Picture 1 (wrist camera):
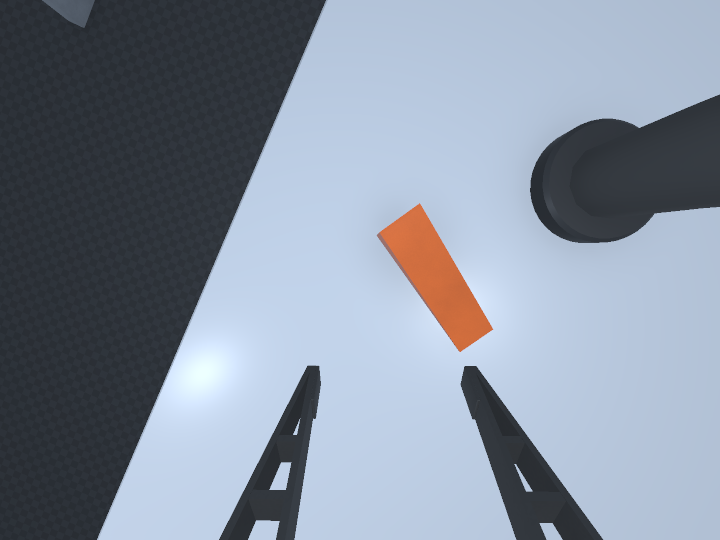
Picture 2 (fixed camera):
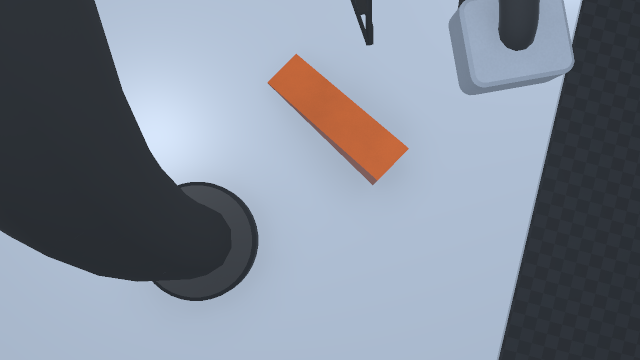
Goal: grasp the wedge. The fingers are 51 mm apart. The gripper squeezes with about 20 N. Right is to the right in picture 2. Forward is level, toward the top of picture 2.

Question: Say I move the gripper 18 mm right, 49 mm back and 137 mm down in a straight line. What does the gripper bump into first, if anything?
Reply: The wedge
